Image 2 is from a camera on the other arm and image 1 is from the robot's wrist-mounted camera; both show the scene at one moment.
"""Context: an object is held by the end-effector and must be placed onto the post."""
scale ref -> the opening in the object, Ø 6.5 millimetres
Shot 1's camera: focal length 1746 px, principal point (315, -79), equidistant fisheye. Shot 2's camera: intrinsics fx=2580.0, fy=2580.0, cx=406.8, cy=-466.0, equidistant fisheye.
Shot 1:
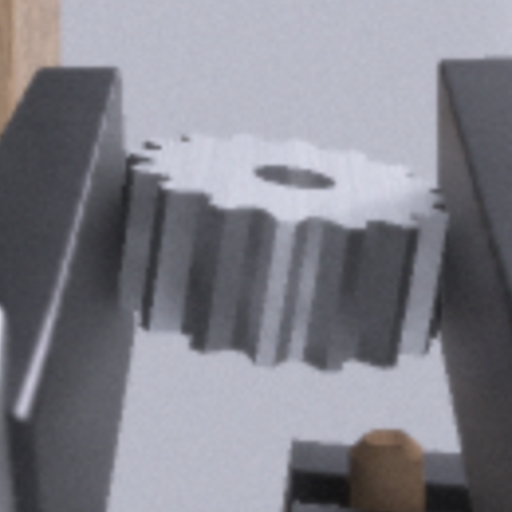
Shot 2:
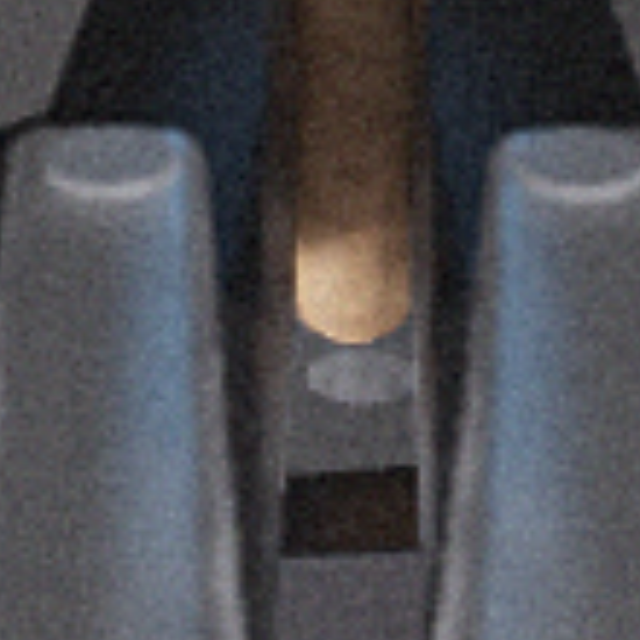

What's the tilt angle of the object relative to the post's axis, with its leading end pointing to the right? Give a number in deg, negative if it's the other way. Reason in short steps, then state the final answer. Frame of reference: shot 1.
Leading end at (273, 310)
10 mm back along its center line: (292, 190)
If it were straight, that would be at (270, 189)
The difference has a component of 22.2 px to the right
At about 12.89 px/mm, that's 22.2 / 12.89 = 1.7 mm
Its rear end leans asin(1.7 / 10) = 10° that way, so its leading end points to the left
Answer: -10
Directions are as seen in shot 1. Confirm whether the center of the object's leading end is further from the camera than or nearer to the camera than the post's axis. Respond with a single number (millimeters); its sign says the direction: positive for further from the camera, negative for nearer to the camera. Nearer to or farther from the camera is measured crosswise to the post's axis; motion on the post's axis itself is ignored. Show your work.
Shot 1: leading end at (273, 310), post at (386, 437)
Shot 2: leading end at (360, 376), post at (354, 321)
Let g be the gap along the axis, d the offset away from shot 1's camera, and s the offset to the right in shot 1
s ≈ -8.8 mm
In shot 1 it looks 10.1 mm out along the axis: 0.92 g + 0.4 d + 0.01 s = 10.1
In shot 2 it looks 0.4 mm across the axis (right is positive): -1.0 d + 0.01 s = 0.4
Solving: g = 11.3 mm, d = -0.5 mm
Answer: -0.5
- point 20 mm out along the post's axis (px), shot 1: (383, 201)
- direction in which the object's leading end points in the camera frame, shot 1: [-0.15, 0.98, 0.10]
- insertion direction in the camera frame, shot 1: [0.02, 0.99, 0.11]
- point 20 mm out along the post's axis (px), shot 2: (355, 580)
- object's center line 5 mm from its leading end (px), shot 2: (359, 446)
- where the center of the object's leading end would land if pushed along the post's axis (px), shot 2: (360, 226)
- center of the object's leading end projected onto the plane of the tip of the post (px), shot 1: (277, 441)
